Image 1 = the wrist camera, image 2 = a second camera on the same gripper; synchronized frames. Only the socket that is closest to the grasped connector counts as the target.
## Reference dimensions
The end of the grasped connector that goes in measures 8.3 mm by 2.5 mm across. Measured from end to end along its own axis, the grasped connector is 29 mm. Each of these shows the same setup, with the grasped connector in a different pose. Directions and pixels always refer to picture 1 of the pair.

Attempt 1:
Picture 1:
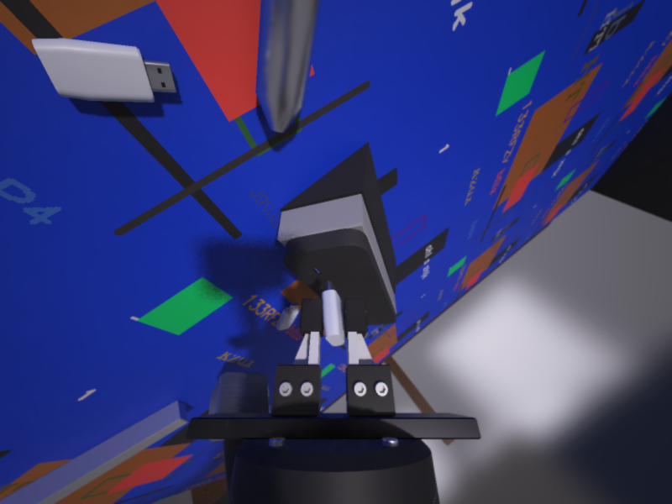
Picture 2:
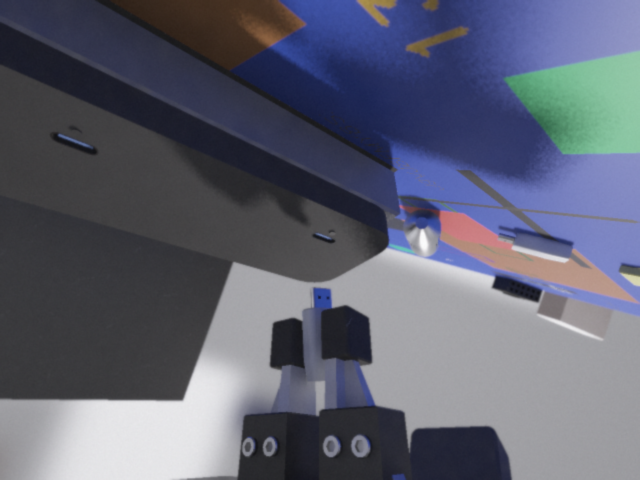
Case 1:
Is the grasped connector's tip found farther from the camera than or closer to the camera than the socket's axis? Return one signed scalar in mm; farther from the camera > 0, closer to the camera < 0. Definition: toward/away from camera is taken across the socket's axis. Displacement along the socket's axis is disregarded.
-10.2

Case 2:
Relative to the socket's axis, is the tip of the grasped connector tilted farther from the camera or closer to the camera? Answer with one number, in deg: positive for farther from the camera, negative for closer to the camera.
12

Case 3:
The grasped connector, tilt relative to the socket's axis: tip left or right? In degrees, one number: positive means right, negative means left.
-5

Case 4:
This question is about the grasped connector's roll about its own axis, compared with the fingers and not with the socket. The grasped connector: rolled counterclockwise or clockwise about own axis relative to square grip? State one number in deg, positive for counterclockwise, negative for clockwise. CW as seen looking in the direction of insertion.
19

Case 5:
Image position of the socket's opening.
[317, 271]

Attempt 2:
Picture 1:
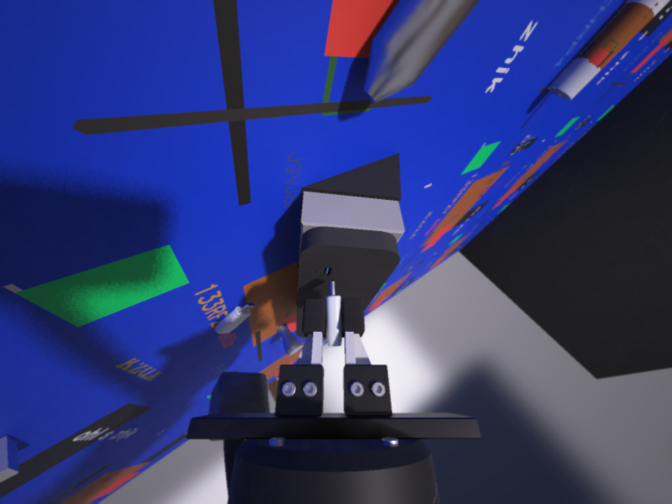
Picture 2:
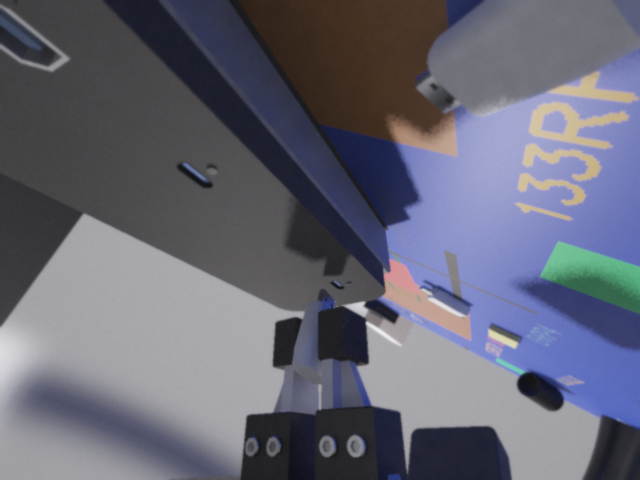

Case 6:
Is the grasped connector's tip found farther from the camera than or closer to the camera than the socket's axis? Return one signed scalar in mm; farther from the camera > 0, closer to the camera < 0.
3.0

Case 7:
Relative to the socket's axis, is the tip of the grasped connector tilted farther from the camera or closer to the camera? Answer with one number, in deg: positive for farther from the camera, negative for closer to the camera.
-21

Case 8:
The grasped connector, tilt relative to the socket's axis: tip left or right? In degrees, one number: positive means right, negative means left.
-2

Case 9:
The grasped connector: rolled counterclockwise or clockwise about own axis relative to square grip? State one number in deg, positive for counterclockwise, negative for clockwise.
0

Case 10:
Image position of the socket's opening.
[327, 271]

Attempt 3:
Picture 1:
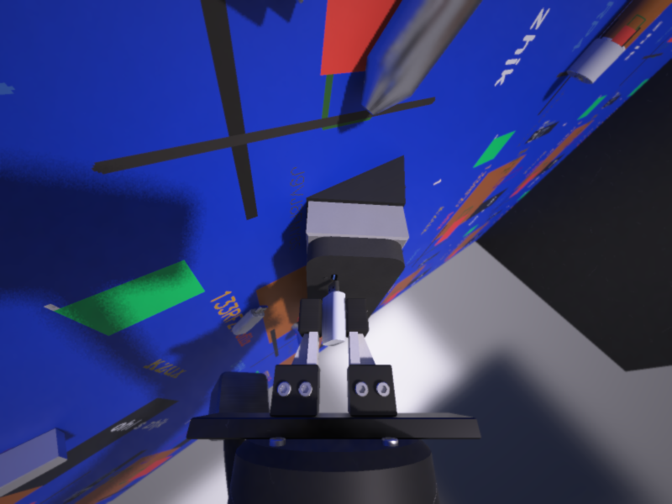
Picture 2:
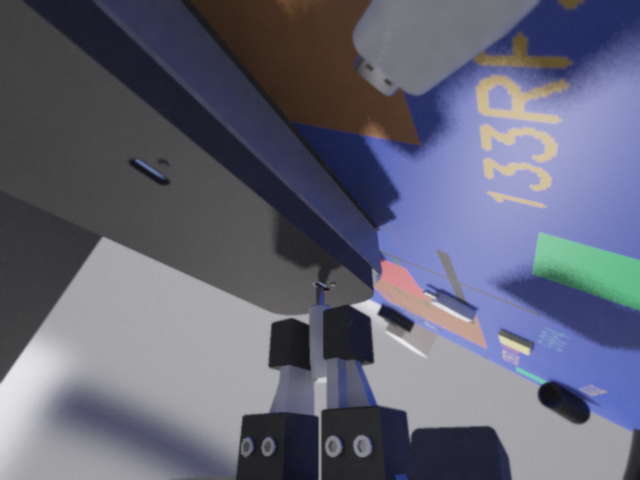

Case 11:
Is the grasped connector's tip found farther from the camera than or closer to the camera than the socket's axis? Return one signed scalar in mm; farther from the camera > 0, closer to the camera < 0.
1.8

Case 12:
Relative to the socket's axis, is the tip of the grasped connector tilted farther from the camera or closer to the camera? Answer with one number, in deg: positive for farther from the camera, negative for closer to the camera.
2

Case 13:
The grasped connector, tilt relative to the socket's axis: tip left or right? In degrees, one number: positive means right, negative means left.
0

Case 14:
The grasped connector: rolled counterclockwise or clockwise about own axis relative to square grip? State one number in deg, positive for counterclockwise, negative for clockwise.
-31

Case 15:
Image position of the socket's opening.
[334, 278]

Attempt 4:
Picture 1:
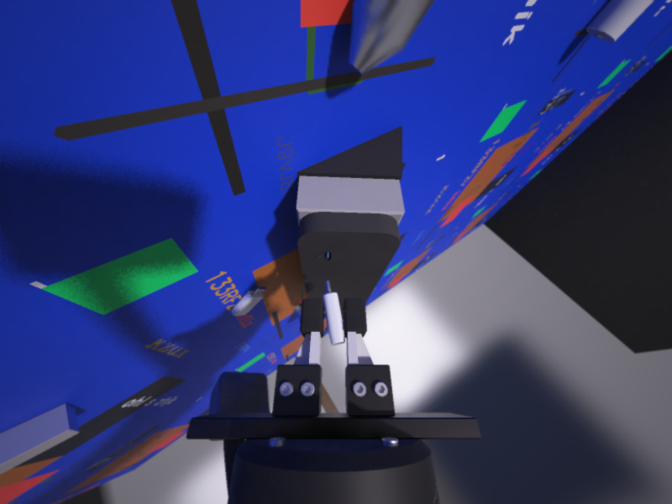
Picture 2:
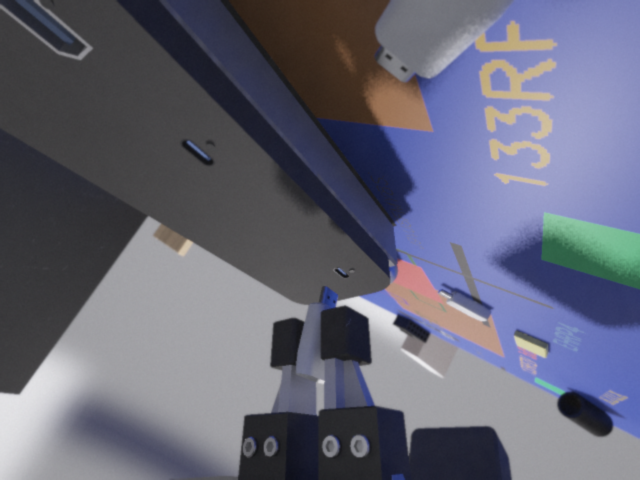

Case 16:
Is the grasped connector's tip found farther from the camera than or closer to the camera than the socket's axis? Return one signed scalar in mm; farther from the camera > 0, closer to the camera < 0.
8.4

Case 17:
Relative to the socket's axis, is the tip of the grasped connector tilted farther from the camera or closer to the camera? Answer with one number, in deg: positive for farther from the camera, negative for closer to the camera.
-3

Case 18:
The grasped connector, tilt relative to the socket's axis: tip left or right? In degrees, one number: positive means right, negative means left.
-11

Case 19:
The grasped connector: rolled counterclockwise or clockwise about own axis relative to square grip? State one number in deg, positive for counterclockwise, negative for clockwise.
0

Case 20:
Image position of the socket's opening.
[328, 256]
